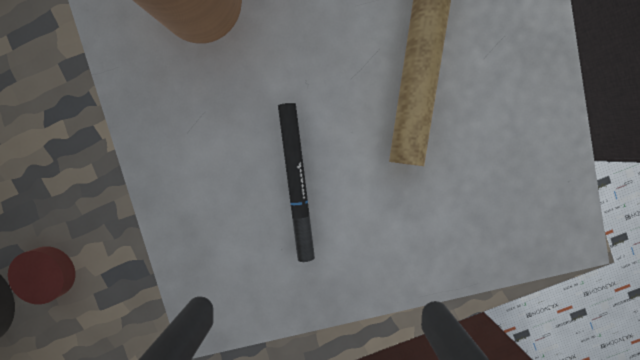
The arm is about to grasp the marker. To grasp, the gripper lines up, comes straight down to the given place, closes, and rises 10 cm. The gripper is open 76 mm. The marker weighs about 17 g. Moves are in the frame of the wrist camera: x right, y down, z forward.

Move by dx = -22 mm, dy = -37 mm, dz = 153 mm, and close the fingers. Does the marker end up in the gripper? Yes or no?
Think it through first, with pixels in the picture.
Open fingertips: (253, 193) and (335, 195)
Their height above the table: 3 mm
Way in: clear.
The fingers overlap it by 13 mm from their tips.
Width at the pads: 16 mm
Once gripped, the pads press on it about 5° from head-on.
Weight: about 17 g
Center of mass: (296, 184), 10 mm horizontally from the middle of where it's gripped
The pads can hold that.
Answer: Yes
